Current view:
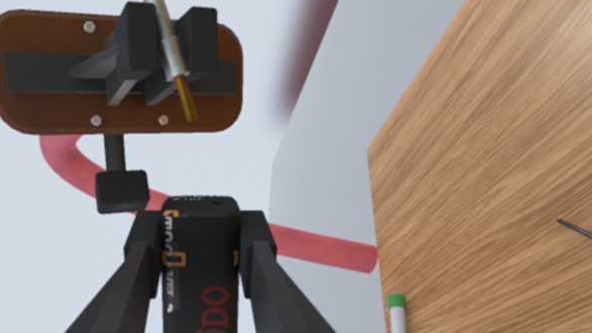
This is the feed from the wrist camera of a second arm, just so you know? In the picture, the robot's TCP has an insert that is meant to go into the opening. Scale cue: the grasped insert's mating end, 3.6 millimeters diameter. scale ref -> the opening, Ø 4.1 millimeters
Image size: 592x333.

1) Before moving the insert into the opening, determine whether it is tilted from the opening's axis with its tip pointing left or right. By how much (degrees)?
18.7° right
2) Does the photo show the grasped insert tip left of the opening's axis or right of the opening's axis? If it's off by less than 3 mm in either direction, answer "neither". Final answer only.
Left
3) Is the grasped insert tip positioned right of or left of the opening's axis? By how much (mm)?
8.2 mm left
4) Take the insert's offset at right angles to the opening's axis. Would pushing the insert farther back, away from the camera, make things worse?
Yes
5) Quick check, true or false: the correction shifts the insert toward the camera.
True
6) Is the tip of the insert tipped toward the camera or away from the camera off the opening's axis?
Toward
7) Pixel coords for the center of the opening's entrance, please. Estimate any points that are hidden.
(218, 203)
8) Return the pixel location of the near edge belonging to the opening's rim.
(218, 204)
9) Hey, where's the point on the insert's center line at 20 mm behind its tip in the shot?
(172, 56)
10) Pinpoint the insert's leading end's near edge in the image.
(193, 119)
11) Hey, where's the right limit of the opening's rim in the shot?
(224, 203)
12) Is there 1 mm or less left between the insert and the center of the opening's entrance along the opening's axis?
No
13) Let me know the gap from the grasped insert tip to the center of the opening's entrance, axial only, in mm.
26.4
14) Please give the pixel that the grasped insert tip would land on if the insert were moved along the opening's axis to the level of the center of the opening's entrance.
(193, 201)
